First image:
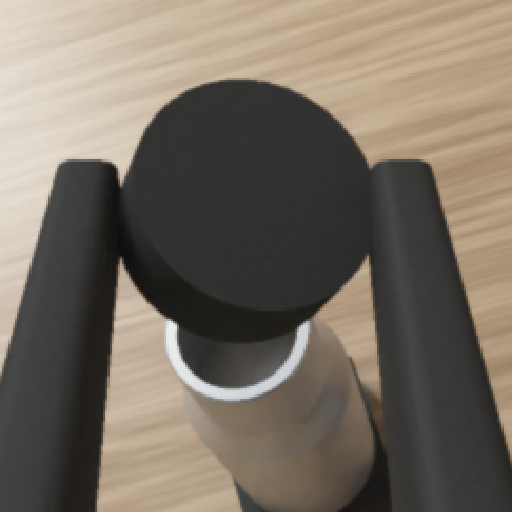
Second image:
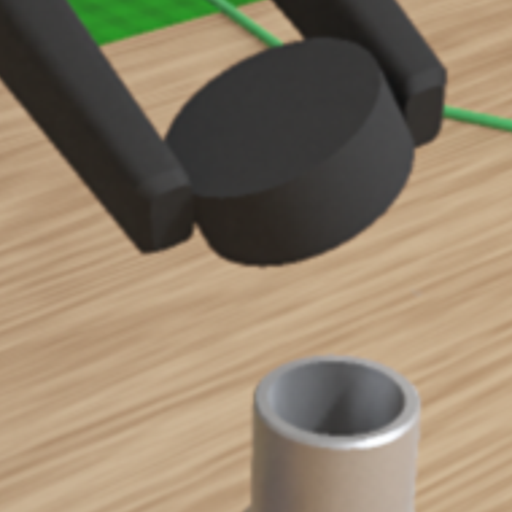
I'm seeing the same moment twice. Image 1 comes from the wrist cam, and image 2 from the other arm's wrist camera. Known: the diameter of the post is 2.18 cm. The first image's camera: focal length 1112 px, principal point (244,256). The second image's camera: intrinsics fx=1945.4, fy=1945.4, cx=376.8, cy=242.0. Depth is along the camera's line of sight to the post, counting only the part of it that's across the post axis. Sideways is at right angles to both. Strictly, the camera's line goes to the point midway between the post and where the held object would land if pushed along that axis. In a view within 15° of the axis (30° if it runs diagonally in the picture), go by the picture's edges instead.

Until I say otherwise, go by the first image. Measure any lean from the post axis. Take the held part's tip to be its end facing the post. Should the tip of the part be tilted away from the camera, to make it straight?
No
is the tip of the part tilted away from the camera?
yes
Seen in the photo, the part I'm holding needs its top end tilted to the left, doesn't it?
Yes
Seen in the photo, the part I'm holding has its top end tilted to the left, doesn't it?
No
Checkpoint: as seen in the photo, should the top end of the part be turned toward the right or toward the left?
left
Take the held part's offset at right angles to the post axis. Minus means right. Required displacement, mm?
5 mm
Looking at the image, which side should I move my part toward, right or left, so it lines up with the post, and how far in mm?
Left, 5 mm
